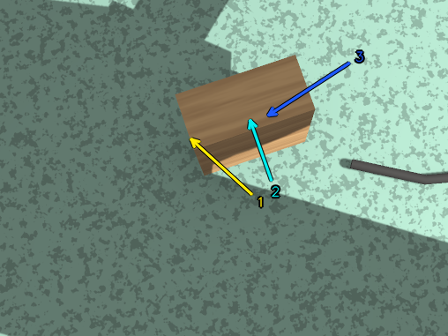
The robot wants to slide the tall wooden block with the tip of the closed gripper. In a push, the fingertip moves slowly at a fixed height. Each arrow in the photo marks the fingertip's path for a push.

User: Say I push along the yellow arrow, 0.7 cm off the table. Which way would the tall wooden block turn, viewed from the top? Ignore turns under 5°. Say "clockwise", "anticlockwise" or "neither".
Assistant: clockwise
